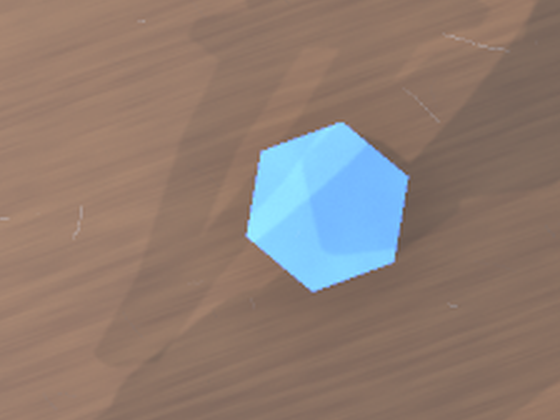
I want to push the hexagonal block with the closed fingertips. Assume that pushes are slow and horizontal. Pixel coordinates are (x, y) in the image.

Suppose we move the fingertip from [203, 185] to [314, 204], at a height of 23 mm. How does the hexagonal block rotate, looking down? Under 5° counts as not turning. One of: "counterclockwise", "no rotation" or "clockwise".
no rotation
